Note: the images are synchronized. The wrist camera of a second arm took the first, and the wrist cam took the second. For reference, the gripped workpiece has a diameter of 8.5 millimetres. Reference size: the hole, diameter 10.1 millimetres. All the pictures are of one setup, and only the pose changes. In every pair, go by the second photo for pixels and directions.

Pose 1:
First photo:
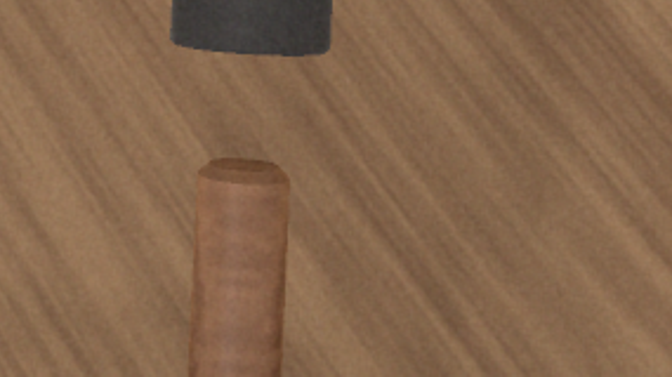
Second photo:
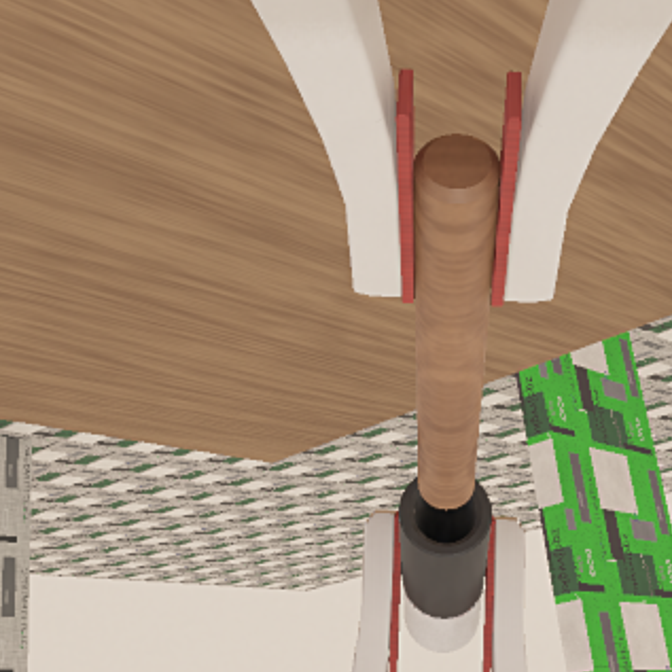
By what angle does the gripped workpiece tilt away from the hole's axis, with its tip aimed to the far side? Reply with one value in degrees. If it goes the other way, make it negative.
0
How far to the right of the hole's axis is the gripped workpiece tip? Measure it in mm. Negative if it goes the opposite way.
0.0
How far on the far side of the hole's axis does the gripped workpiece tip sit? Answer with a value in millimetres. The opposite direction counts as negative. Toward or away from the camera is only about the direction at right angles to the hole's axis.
0.0
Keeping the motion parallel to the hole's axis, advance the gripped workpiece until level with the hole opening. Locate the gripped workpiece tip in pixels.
(445, 510)

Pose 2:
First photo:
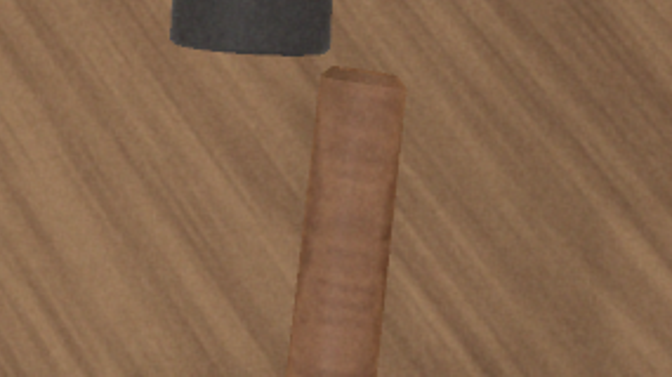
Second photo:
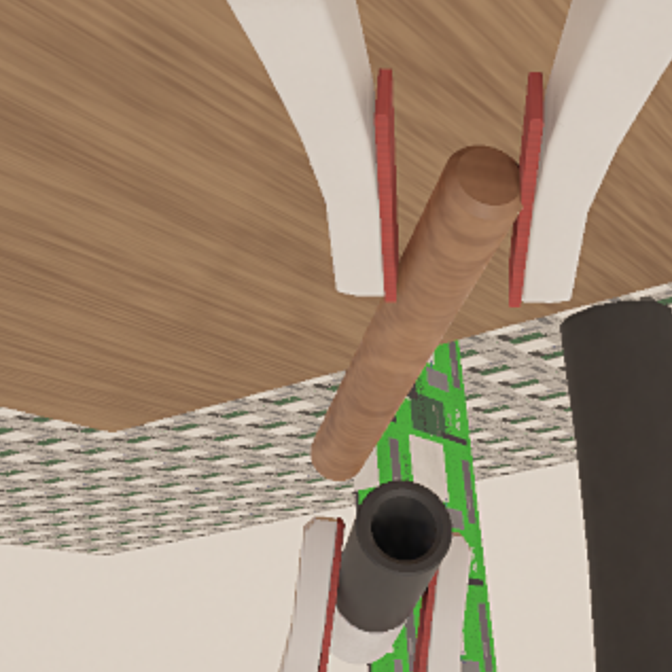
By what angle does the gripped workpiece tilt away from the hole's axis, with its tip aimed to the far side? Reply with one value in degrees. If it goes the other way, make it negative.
1
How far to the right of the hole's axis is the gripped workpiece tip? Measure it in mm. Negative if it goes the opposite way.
-13.4
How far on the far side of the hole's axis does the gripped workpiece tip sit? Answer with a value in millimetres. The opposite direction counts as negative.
5.4
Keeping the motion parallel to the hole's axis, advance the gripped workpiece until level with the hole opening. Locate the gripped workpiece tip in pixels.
(334, 462)

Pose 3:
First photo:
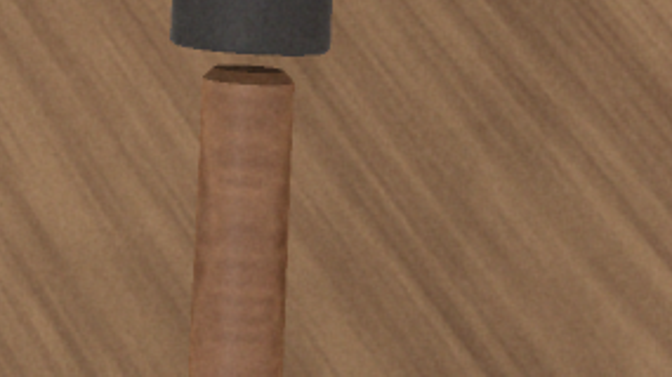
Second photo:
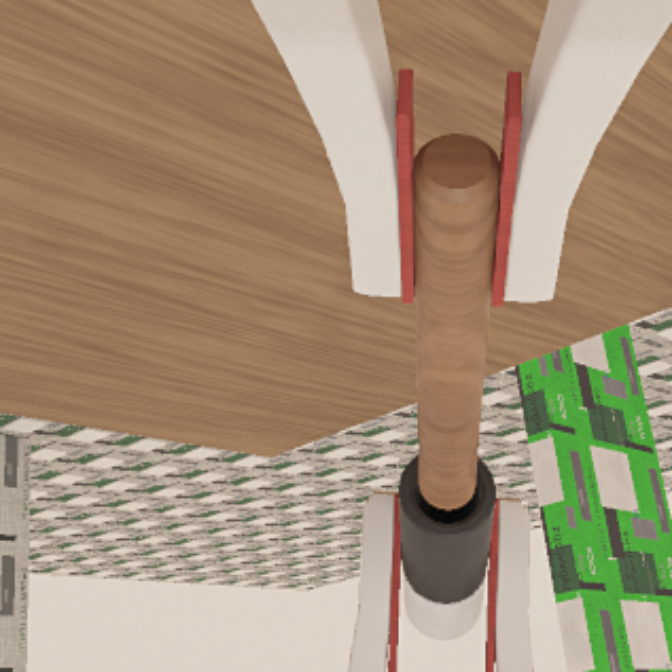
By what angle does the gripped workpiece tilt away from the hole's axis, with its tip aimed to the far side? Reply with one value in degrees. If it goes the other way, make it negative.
0
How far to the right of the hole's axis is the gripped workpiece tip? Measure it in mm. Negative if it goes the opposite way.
0.0
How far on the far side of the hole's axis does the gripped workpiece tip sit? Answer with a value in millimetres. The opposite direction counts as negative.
0.0
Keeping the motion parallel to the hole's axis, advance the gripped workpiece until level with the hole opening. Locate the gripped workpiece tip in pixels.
(447, 489)

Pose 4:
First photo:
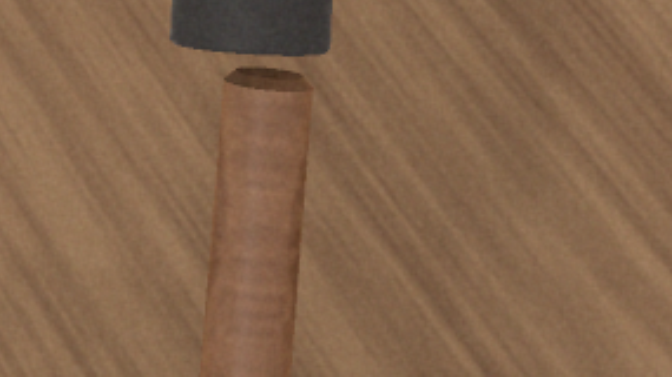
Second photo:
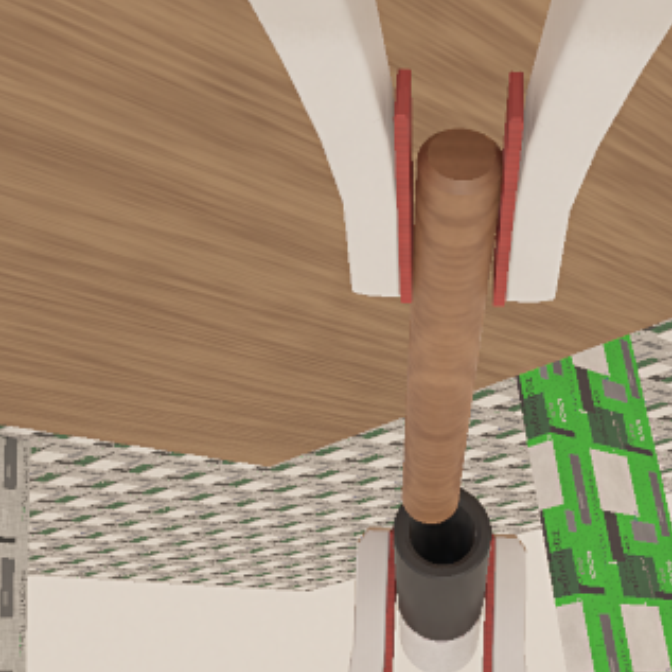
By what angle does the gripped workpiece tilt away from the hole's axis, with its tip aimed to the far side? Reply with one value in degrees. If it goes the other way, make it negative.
-2
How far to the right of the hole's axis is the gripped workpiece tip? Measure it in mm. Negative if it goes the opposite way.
-1.9
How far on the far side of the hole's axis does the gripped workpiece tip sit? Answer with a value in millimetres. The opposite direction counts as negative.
3.8
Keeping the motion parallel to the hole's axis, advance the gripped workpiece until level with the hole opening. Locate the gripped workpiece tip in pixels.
(429, 505)

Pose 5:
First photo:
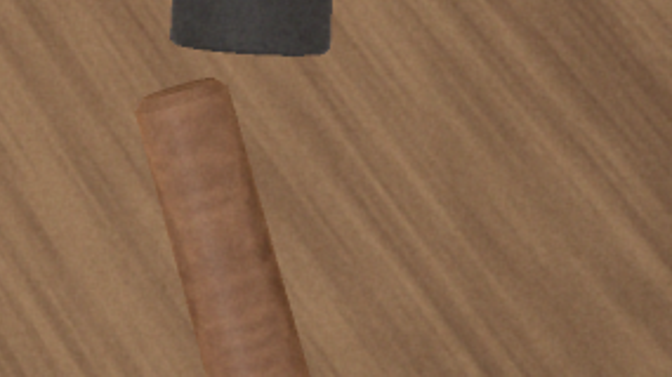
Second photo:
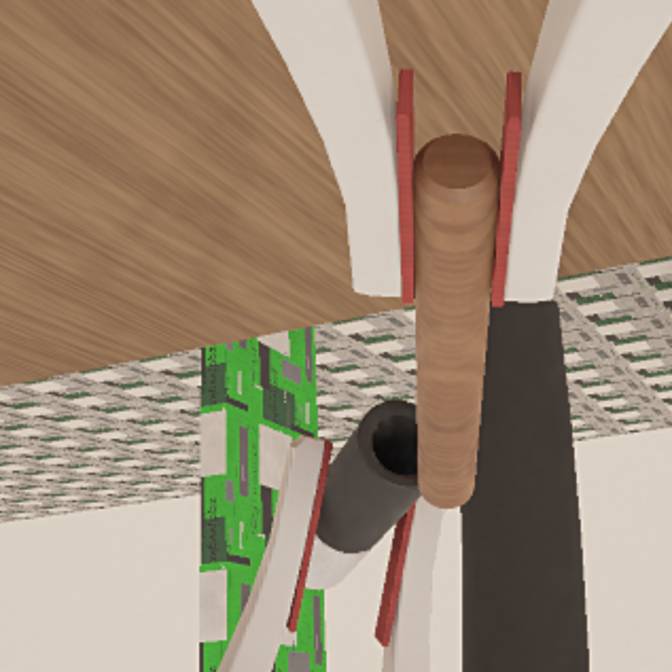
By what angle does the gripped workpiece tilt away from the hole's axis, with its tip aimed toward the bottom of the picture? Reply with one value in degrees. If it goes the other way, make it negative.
1
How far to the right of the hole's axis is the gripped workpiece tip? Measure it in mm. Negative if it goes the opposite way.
5.5
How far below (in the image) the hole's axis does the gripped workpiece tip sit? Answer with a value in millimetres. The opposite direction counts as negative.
7.5
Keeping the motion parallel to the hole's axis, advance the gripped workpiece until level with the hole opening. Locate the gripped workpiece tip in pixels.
(438, 492)

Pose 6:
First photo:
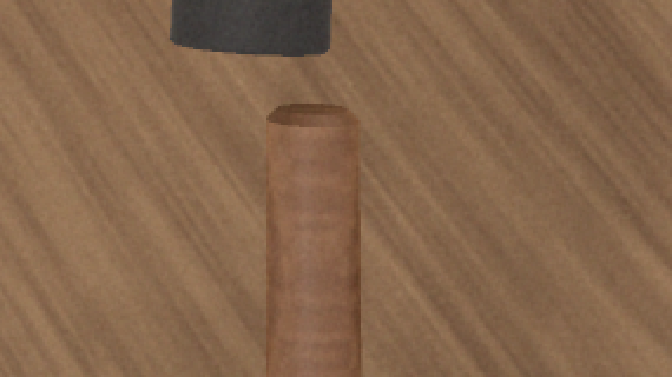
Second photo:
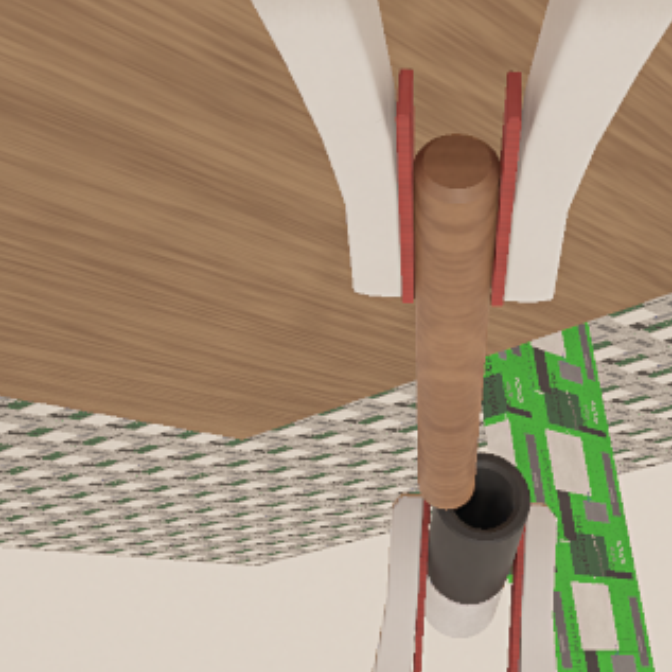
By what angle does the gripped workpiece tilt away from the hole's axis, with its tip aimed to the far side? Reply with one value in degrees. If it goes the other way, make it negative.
0
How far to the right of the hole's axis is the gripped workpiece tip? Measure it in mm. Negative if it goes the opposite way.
-5.8
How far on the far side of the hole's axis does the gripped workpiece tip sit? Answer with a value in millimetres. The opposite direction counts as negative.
-1.5
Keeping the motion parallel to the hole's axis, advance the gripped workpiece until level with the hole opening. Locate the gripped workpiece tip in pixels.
(444, 497)
